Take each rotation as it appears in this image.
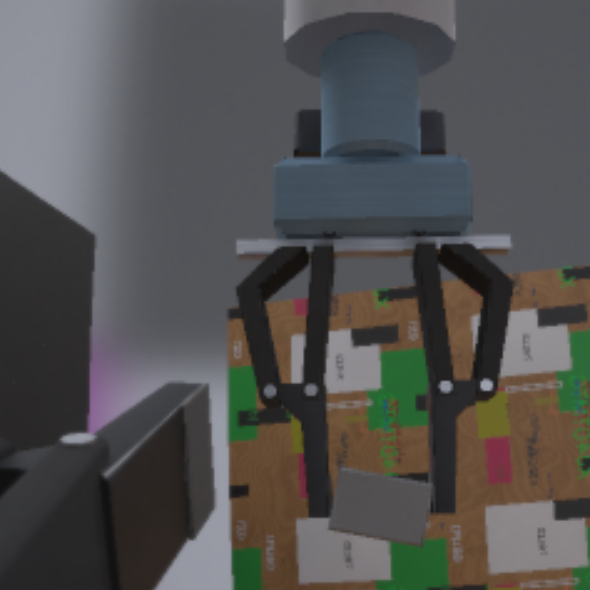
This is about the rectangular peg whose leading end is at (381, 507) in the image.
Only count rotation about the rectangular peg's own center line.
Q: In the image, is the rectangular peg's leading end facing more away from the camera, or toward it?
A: toward

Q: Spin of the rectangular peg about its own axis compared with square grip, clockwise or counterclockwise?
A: clockwise
